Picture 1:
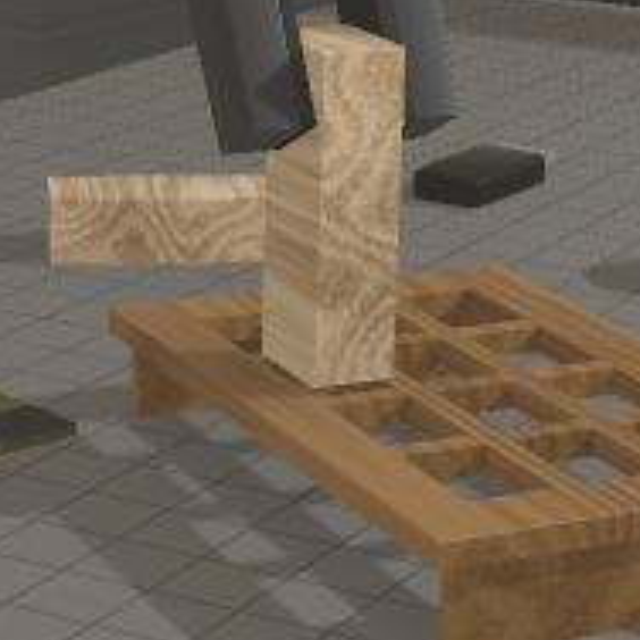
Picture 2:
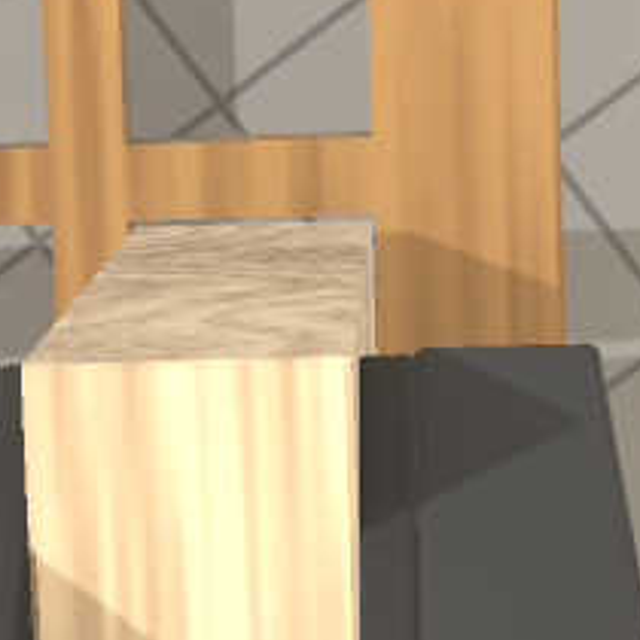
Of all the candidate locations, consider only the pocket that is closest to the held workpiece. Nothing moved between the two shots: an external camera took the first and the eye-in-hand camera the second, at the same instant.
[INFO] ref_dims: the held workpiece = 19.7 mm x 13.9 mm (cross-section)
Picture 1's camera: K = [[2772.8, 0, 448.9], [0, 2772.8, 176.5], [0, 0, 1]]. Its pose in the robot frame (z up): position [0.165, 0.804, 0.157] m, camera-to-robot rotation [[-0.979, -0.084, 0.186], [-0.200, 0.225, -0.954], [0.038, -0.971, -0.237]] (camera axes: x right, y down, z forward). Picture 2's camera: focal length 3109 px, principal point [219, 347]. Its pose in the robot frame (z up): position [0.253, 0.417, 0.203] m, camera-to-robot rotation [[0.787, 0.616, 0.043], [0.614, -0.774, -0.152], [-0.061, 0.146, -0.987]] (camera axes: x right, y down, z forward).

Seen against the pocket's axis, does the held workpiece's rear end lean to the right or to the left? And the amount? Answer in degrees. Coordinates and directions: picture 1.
0°

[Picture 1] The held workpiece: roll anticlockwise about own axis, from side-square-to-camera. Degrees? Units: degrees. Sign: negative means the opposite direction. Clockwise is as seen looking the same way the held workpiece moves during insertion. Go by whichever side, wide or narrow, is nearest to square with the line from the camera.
27

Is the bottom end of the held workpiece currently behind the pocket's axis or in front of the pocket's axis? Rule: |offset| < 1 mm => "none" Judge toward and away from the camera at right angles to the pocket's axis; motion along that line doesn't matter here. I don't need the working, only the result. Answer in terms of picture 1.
none
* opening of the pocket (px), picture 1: [327, 374]
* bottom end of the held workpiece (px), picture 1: [326, 367]
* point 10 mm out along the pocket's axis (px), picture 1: [328, 314]
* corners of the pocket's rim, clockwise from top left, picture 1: [259, 361], [339, 351], [396, 387], [313, 397]
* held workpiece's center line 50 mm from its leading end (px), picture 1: [336, 63]
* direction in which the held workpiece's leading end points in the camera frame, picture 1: [-0.04, 0.97, 0.23]
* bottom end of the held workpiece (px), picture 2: [259, 388]
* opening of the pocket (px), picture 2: [256, 387]
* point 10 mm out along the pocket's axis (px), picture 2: [247, 415]
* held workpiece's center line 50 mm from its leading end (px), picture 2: [200, 571]
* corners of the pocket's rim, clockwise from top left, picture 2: [127, 221], [373, 213], [383, 551], [141, 557]
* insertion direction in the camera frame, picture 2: [0.06, -0.15, 0.99]
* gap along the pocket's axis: 1.2 mm
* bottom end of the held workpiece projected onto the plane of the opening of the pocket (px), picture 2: [260, 385]
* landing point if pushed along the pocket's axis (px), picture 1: [326, 374]
